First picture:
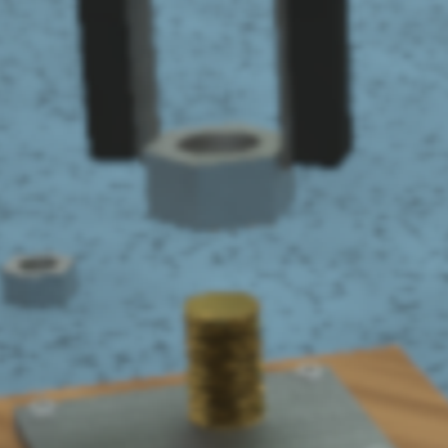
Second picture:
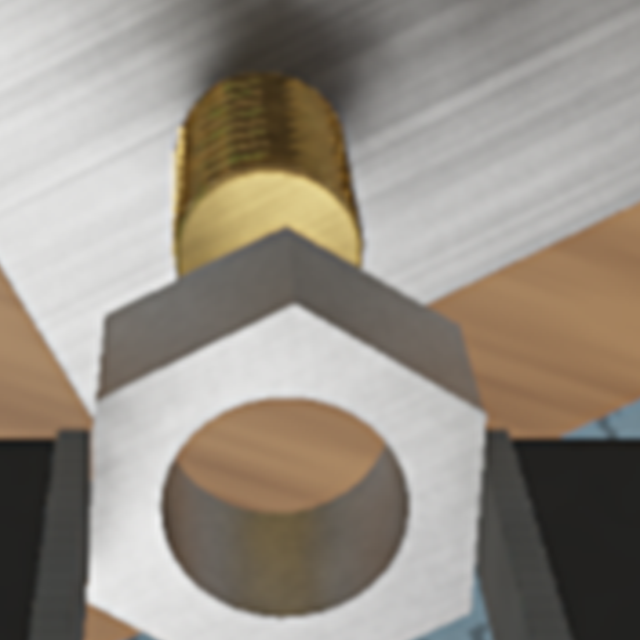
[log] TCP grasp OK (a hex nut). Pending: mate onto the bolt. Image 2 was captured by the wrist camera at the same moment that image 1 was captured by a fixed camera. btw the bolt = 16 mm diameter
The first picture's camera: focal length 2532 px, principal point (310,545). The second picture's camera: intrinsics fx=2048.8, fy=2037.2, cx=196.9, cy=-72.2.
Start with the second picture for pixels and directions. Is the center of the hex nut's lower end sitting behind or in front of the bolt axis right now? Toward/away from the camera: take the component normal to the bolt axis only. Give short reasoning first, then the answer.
The second picture: leading end at (277,410), bolt at (269,257)
The first picture: leading end at (222,211), bolt at (221,302)
Let g be the gap along the axis, d the offset away from the second picture's camera, and s the offset to the right in the second picture
s ≈ -0.3 mm
In the second picture it looks 11.1 mm out along the axis: 0.41 g + 0.91 d = 11.1
In the first picture it looks 17.6 mm out along the axis: 0.94 g + 0.32 d + 0.06 s = 17.6
Solving: g = 17.2 mm, d = 4.4 mm
So: behind
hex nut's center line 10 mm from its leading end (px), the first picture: (219,161)
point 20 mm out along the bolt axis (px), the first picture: (216,204)
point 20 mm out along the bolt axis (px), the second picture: (278,372)
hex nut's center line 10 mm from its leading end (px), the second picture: (282,481)
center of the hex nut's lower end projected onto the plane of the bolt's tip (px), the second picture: (269,307)
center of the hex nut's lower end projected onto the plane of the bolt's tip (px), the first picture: (226,295)
